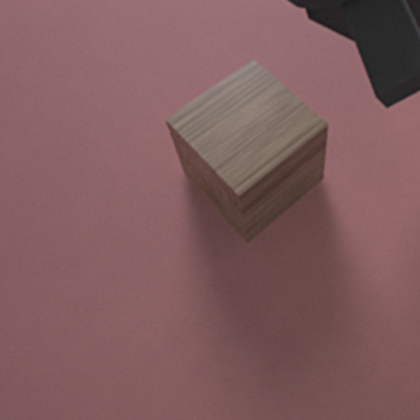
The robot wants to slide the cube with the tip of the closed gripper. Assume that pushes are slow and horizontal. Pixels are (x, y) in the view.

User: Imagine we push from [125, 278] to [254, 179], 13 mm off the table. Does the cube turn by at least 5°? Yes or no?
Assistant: Yes
